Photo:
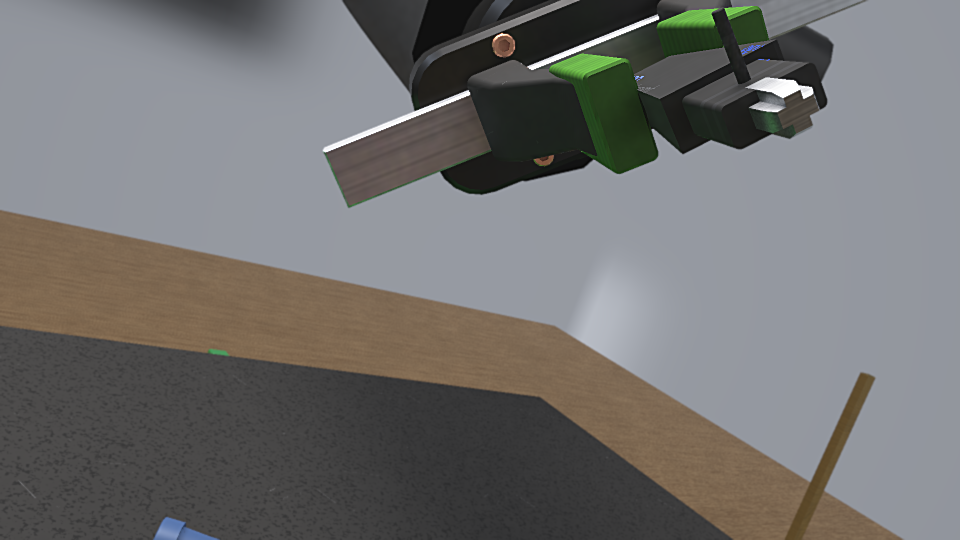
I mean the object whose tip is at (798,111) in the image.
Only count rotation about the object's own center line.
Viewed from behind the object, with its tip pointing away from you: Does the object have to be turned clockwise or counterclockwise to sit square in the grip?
counterclockwise
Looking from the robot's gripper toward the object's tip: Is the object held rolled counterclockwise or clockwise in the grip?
clockwise
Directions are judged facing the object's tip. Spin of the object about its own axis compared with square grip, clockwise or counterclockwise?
counterclockwise
